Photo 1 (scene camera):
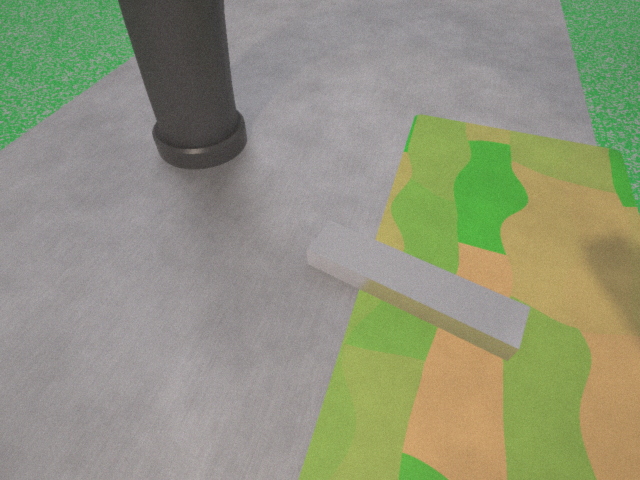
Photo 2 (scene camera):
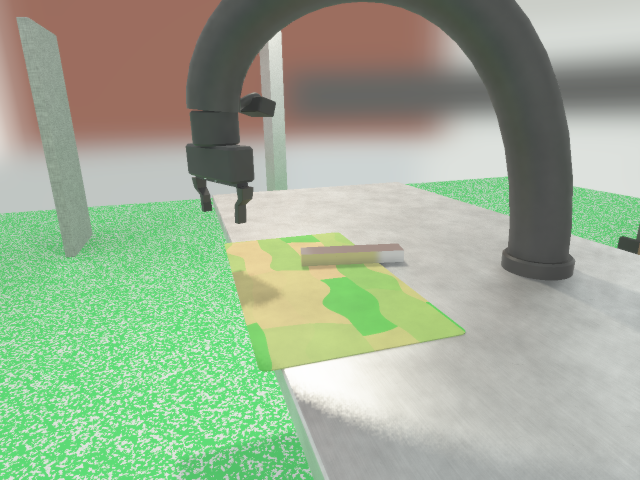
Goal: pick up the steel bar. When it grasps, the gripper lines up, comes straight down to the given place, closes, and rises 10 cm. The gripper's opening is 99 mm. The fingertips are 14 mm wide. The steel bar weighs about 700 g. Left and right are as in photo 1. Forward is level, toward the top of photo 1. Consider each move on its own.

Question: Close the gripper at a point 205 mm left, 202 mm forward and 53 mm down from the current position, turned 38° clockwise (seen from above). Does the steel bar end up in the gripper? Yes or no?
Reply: No

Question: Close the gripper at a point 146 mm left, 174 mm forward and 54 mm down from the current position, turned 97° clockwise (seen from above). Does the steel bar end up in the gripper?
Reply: No

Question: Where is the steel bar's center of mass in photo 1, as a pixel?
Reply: (409, 283)
